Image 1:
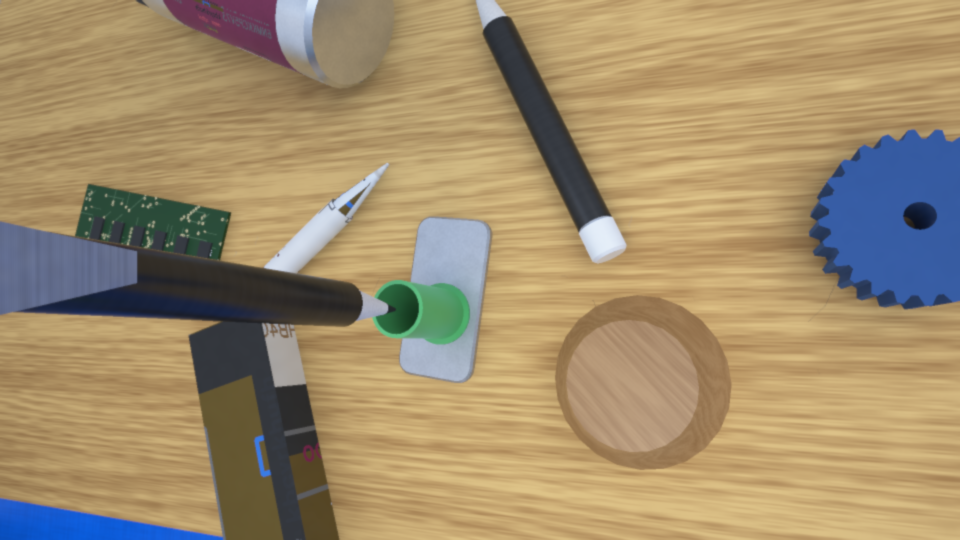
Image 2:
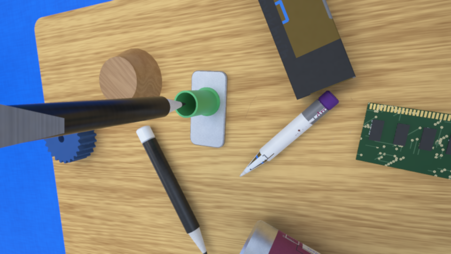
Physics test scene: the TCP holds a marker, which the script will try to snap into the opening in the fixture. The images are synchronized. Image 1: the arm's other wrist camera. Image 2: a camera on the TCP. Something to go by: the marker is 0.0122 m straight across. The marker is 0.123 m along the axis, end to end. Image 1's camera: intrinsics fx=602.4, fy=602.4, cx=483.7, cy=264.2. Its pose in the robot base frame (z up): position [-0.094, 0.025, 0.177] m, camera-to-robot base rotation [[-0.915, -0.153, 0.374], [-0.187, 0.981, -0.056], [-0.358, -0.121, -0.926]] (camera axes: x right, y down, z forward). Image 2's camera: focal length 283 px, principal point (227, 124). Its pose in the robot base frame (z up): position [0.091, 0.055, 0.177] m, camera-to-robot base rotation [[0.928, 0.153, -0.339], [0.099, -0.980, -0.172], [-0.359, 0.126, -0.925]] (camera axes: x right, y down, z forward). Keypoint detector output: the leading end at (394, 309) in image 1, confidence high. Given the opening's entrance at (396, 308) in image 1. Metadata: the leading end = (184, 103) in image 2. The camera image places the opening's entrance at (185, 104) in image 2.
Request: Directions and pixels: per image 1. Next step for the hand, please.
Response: It's lined up and straight, so guide it straight in.
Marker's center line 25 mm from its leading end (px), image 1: (348, 304)
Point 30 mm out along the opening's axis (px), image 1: (341, 302)
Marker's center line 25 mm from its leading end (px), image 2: (163, 106)
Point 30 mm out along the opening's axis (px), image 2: (159, 107)
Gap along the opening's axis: 1.2 mm
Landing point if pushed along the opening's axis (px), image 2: (185, 103)
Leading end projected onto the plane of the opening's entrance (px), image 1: (396, 309)
